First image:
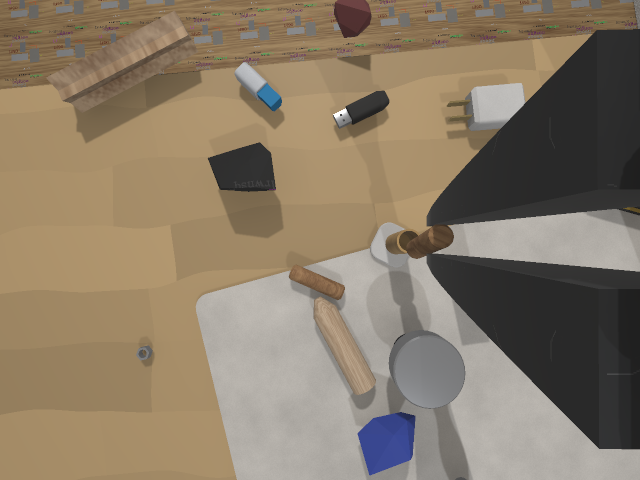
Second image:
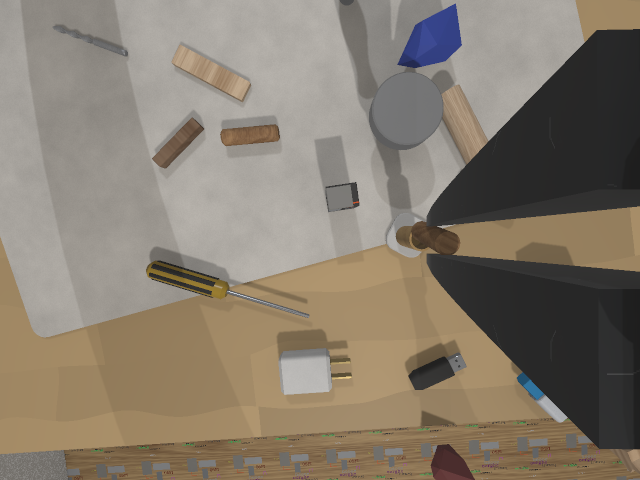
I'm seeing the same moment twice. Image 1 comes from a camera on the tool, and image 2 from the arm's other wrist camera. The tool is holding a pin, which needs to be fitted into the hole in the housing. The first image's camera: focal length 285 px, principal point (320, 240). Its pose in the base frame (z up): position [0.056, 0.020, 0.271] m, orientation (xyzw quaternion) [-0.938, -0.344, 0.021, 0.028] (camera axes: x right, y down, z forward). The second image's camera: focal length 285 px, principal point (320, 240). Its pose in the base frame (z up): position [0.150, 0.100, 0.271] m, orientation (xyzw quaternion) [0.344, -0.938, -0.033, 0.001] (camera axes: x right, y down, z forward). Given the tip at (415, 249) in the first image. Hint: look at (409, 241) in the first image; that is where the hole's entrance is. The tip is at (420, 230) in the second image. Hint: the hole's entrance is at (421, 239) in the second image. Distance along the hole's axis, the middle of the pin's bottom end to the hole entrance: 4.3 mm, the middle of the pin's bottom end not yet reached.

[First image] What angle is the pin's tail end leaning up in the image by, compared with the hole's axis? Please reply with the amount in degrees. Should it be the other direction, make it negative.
7.3
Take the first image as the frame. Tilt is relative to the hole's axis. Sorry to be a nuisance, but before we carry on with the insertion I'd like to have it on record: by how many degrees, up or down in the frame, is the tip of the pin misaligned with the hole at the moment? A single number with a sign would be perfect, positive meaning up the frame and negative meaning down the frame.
-7.3°
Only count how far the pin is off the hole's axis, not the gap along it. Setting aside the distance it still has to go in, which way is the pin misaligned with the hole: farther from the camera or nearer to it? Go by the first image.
Farther
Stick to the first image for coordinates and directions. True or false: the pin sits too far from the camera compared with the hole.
True
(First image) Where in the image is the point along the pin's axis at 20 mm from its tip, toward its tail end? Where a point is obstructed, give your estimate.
(425, 244)
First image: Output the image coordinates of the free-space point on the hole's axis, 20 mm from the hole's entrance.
(418, 238)
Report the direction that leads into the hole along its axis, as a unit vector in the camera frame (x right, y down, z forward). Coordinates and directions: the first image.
[0.02, 0.07, 1.00]
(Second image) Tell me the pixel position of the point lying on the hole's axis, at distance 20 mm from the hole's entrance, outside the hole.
(432, 240)
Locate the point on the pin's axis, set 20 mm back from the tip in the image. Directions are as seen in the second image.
(430, 235)
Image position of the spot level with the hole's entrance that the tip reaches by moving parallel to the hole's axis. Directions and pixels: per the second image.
(418, 230)
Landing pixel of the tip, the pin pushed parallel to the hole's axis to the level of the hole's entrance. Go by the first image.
(413, 249)
